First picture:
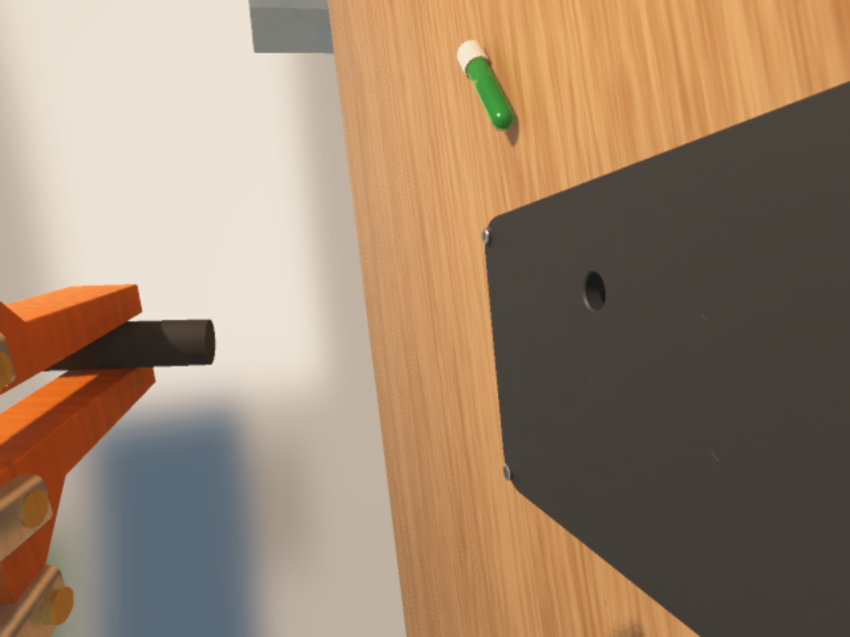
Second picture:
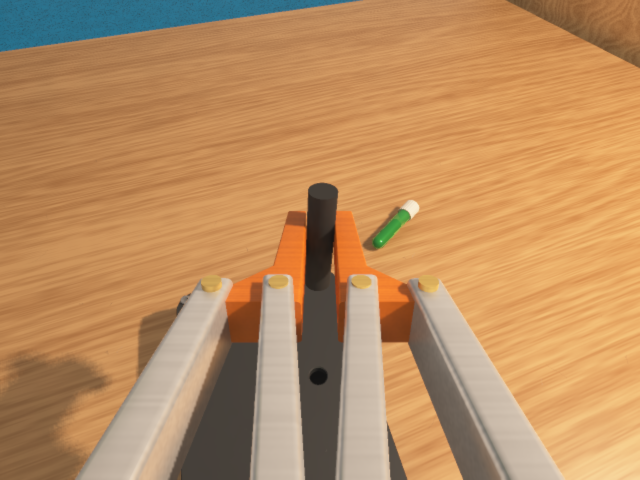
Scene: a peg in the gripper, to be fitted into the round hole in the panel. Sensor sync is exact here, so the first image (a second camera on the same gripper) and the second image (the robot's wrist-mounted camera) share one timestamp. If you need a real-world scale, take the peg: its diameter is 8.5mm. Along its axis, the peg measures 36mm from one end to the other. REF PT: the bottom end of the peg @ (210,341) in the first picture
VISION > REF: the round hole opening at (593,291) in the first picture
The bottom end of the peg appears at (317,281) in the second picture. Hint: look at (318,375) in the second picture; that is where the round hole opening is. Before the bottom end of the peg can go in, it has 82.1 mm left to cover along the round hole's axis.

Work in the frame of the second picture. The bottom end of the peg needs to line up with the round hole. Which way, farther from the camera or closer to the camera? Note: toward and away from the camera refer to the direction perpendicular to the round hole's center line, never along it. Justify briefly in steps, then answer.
The second picture: tip at (317,281), round hole at (318,375)
The first picture: tip at (210,341), round hole at (593,291)
Let g be the gap along the axis, d the offset away from the second picture's camera, and s the offset to the right in the second picture
s ≈ 0.0 mm
In the second picture it looks 29.8 mm out along the axis: 0.42 g + 0.91 d = 29.8
In the first picture it looks 67.6 mm out along the axis: 0.85 g + 0.5 d - 0.15 s = 67.6
Solving: g = 82.7 mm, d = -5.4 mm
Answer: Farther
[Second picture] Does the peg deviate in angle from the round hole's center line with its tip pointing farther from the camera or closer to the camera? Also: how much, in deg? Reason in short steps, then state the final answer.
If it were straight, the peg would be seen about 37° from end-on
It's seen about 44° from end-on
Its rear end leans 44 - 37 = 7° farther from the camera, so its tip points closer to the camera
Answer: Closer, 7 degrees
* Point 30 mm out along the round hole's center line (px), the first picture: (469,305)
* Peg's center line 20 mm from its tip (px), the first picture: (92,345)
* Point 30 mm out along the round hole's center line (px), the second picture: (317,345)
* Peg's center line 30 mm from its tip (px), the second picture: (322,208)
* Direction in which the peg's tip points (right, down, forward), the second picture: [-0.05, 0.76, 0.64]
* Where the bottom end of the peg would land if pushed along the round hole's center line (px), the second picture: (318,385)
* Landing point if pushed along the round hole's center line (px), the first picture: (605,297)
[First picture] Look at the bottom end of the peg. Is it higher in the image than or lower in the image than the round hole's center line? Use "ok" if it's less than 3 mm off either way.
ok
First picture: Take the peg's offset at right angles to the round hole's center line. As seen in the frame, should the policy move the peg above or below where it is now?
Above
